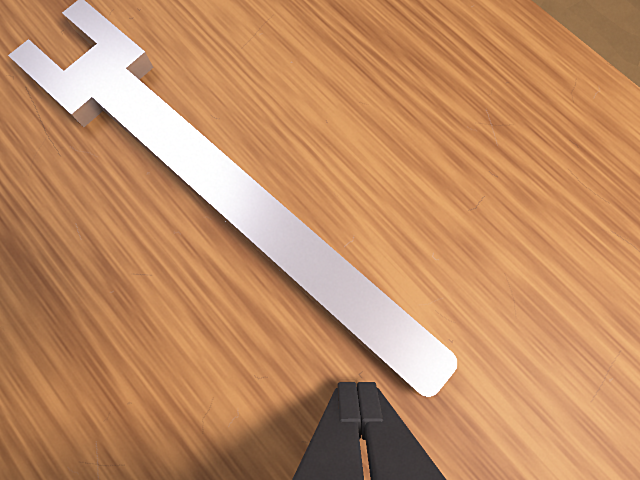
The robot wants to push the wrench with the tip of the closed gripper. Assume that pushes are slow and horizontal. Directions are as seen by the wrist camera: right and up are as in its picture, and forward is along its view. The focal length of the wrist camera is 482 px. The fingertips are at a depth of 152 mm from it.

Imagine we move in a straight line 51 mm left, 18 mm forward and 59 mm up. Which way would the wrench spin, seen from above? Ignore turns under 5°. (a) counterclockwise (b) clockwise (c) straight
c

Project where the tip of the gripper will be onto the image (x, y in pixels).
[209, 208]

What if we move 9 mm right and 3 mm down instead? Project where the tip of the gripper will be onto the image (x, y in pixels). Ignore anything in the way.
[383, 399]

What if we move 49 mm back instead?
[374, 463]
